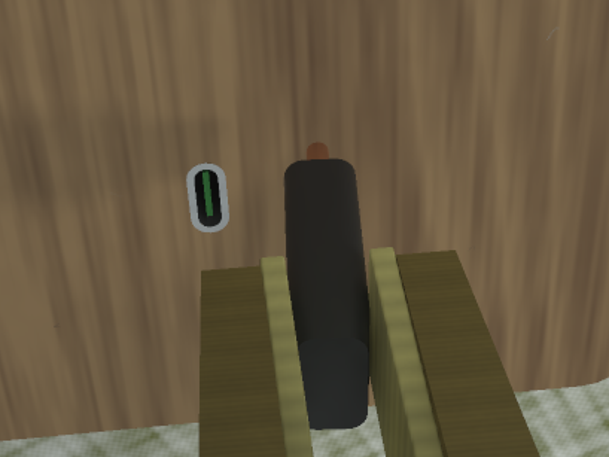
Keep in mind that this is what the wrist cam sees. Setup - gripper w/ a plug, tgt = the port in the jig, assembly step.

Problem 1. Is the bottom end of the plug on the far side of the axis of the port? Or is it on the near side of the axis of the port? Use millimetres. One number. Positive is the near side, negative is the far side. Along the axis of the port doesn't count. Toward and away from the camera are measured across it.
7

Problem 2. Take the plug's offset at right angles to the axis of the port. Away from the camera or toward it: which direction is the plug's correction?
Away from the camera.

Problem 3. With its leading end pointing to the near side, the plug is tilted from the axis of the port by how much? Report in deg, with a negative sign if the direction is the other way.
-5

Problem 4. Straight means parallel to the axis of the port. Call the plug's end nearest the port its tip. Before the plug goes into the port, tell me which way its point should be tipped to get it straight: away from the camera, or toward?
Toward

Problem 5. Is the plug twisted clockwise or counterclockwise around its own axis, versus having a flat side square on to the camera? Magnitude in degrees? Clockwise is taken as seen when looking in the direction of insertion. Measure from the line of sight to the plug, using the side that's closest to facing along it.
clockwise, 2°

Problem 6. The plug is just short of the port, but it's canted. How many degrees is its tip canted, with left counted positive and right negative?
-4°

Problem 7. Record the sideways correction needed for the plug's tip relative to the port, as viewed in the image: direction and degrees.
Left, 4°

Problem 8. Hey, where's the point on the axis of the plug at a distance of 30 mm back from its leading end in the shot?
[328, 336]

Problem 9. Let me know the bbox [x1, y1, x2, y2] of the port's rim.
[193, 169, 221, 226]

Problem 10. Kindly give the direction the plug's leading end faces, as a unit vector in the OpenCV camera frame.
[0.02, -0.63, 0.78]

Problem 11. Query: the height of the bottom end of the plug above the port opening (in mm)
7 mm

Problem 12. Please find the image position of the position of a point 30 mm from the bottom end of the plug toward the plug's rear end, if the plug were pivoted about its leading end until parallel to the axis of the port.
[349, 355]

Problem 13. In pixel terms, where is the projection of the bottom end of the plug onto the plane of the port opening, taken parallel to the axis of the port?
[311, 136]
